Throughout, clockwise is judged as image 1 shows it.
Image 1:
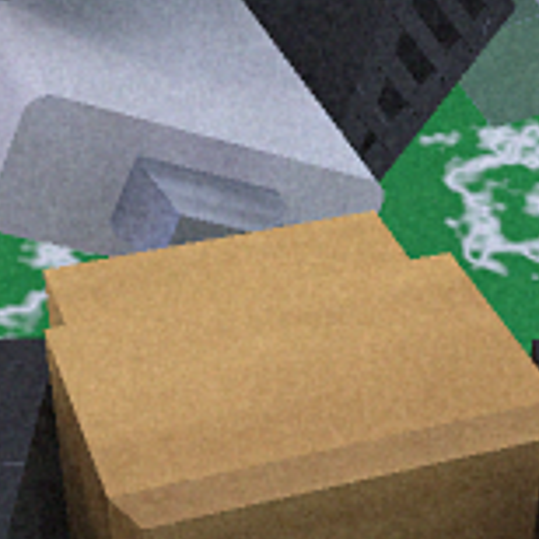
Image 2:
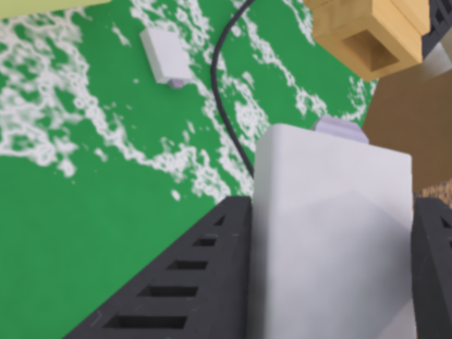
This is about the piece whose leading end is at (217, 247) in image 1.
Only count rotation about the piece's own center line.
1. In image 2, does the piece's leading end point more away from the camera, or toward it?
away
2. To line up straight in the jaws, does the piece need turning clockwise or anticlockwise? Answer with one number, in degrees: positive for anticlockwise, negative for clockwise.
-28
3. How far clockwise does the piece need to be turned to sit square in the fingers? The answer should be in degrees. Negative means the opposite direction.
28
